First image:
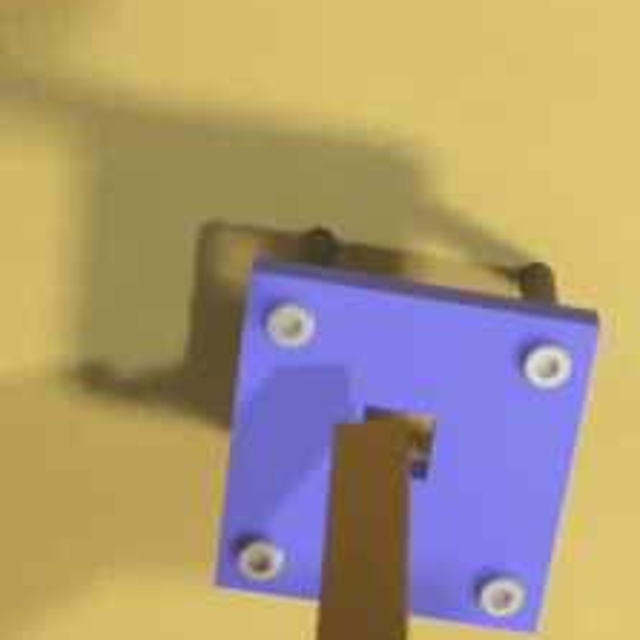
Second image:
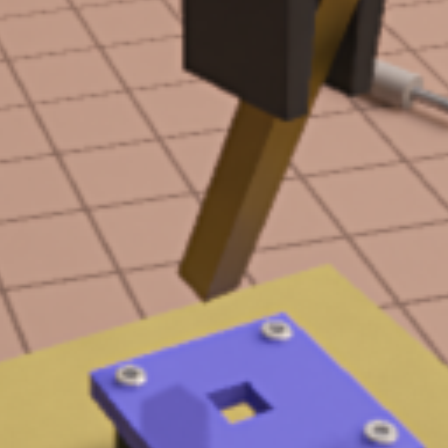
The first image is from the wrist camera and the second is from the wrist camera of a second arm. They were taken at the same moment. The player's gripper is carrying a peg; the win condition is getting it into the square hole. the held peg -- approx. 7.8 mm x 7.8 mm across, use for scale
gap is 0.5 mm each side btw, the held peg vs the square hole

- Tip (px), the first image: x=372, y=450
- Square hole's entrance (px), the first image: x=395, y=443
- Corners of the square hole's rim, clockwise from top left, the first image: x=364, y=404, x=437, y=416, x=425, y=481, x=354, y=470
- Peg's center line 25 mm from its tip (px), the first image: x=363, y=632
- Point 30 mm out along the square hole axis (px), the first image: x=378, y=571
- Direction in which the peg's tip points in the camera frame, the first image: [-0.02, -0.58, 0.81]
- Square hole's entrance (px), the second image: x=239, y=402
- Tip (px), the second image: x=207, y=281
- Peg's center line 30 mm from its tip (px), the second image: x=255, y=155
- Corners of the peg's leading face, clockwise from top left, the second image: x=176, y=273, x=210, y=259, x=238, y=289, x=203, y=303
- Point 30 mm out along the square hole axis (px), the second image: x=252, y=265
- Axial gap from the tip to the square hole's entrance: 22 mm
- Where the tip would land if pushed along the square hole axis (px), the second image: x=200, y=376
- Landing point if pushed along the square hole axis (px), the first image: x=386, y=371

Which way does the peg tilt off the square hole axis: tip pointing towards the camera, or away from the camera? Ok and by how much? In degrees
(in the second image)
Away, 9.7°

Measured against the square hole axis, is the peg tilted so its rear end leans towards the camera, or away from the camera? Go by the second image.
Towards

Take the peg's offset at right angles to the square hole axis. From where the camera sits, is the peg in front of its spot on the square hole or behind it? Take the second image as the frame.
behind

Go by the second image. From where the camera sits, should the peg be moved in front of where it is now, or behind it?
in front

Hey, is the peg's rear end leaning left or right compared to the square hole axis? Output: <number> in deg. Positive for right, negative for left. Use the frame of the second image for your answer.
11.8

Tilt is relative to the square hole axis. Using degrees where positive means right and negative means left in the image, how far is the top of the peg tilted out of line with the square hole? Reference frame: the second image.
11.8°

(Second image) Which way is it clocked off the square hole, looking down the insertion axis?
Counterclockwise
